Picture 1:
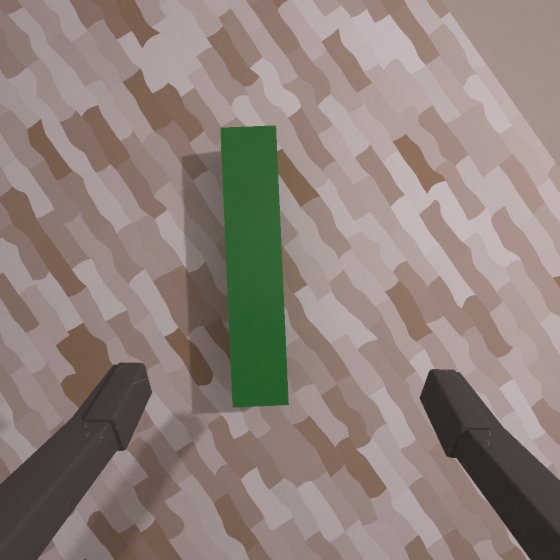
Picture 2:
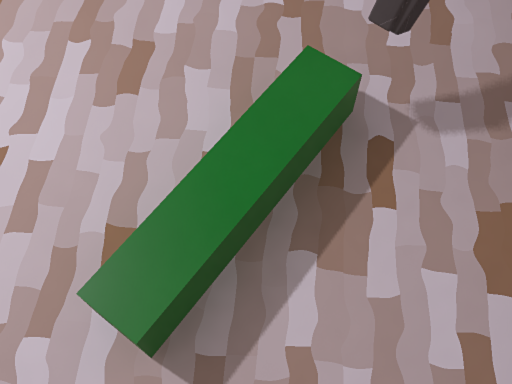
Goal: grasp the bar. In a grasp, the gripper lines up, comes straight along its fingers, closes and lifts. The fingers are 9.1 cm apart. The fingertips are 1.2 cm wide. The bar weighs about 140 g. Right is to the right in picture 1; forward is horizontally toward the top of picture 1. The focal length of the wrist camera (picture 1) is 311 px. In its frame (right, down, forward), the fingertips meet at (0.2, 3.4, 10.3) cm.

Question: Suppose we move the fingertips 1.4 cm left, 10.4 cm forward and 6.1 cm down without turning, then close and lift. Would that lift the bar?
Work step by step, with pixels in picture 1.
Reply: Open fingertips: (170, 147) and (341, 151)
Their height above the table: 4.6 cm
Way in: clear.
Between the pads: nothing. They close 1.5 cm short of it.
Answer: No

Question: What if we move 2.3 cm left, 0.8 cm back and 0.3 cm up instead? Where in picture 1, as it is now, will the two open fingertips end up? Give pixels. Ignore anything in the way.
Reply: (74, 405) and (357, 411)

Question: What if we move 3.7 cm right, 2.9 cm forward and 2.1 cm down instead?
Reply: (264, 289) and (490, 294)

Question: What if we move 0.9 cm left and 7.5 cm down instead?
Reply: (188, 338) and (346, 341)
